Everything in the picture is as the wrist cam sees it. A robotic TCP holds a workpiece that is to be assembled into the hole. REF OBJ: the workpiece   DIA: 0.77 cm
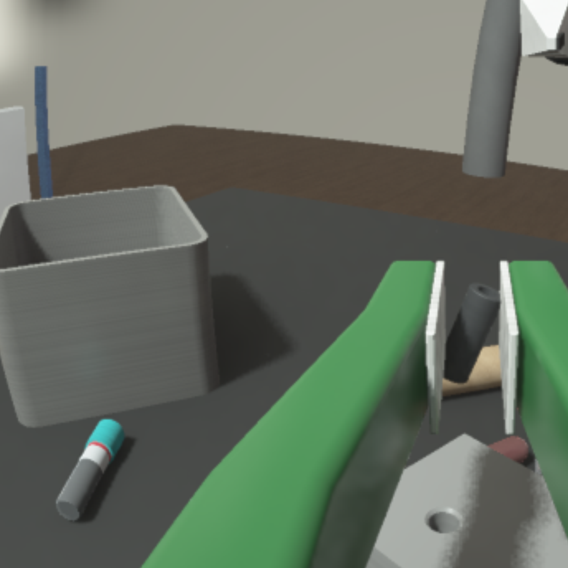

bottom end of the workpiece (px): (451, 373)
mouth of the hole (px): (444, 520)
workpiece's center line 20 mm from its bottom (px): (486, 293)
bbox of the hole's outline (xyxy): [428, 509, 459, 530]
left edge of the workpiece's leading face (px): (435, 367)
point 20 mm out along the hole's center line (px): (449, 460)
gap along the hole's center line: 43.6 mm
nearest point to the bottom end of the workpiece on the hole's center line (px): (457, 375)
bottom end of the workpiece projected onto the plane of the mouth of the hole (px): (439, 518)
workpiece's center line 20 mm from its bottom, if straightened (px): (459, 288)
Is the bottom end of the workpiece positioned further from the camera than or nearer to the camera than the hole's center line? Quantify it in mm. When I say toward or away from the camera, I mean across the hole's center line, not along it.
further, 0.5 mm
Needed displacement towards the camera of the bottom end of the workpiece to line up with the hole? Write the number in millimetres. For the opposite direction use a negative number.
+0.5
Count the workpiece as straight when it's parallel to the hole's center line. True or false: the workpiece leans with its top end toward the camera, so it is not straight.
False
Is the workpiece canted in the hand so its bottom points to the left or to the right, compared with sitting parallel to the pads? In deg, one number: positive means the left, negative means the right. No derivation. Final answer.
+22
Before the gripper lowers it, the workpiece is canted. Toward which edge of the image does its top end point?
Right
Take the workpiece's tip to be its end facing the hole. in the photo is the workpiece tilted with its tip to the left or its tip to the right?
left
